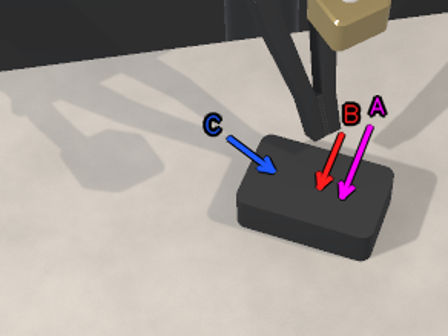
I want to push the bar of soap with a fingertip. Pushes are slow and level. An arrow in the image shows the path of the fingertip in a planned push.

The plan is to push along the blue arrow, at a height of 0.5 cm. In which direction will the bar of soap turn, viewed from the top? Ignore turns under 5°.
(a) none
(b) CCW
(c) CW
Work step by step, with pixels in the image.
The push goes from [229, 138] to [272, 170].
In the image, it goes mostly right.
The center of mass is at [315, 196]. Projected to the push's height, it's at [314, 203].
The push's line passes through the center of mass.
Pushing right, through the center of mass, slides it with almost no turn.
Answer: a
